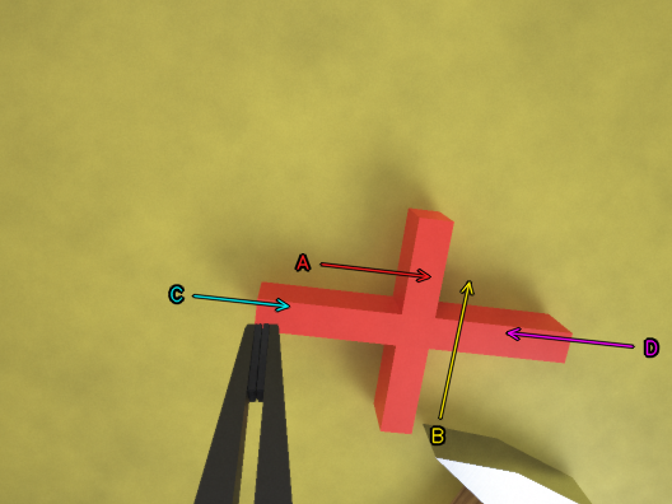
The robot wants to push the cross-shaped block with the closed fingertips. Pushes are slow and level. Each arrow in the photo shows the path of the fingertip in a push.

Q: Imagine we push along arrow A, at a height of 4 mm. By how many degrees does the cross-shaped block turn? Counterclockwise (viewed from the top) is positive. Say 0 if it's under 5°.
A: -12
